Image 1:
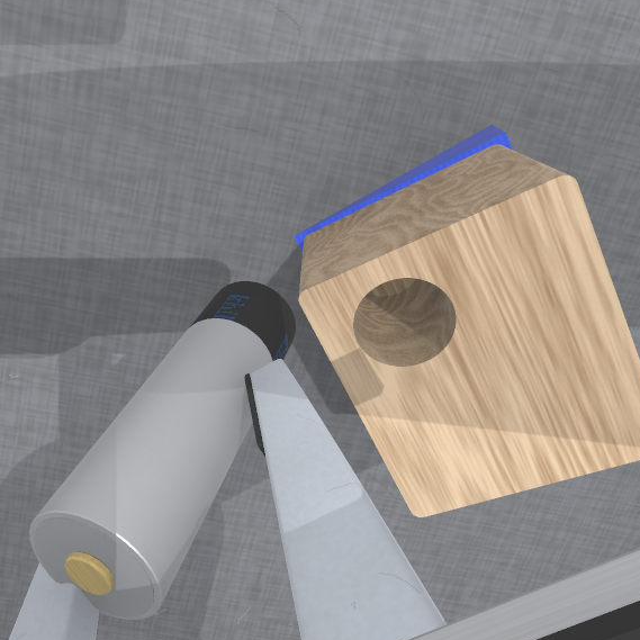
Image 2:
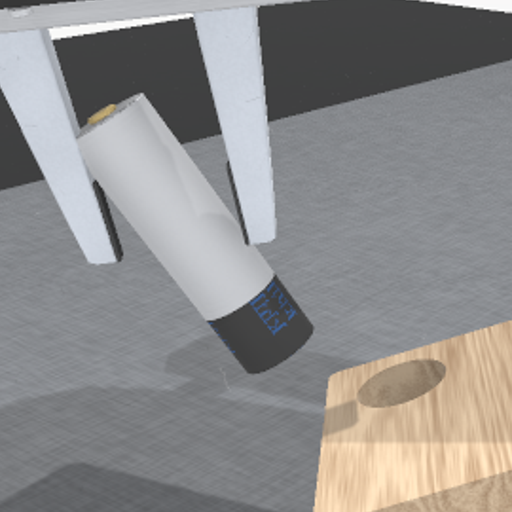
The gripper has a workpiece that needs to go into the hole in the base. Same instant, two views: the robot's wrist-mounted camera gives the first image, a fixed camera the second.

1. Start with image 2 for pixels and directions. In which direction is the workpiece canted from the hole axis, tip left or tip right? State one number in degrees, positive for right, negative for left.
+13
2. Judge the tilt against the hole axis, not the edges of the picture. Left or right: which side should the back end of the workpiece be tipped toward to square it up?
Right
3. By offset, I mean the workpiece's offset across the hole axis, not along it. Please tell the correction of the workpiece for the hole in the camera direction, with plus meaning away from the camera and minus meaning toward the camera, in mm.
-25 mm
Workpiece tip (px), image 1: (252, 320)
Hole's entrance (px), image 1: (403, 323)
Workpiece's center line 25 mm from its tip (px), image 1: (213, 381)
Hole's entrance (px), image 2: (401, 382)
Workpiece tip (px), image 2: (280, 349)
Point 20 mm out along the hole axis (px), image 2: (374, 312)
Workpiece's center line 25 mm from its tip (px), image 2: (222, 272)
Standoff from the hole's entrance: 10 mm
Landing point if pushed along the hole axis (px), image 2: (294, 382)
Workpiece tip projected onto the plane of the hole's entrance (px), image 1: (256, 304)
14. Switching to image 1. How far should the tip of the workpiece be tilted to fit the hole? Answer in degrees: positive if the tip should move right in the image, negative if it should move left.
-13°
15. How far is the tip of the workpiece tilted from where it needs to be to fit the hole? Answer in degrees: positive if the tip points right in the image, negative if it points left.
+13°
